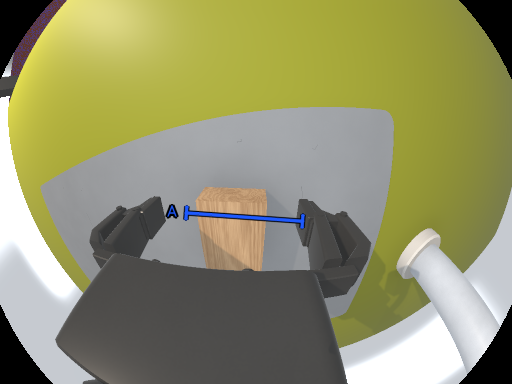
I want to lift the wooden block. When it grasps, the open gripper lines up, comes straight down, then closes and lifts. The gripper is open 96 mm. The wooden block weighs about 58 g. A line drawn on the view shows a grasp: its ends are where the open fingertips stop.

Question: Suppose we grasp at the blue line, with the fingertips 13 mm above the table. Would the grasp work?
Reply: Yes

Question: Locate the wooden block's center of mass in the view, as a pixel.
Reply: [233, 235]
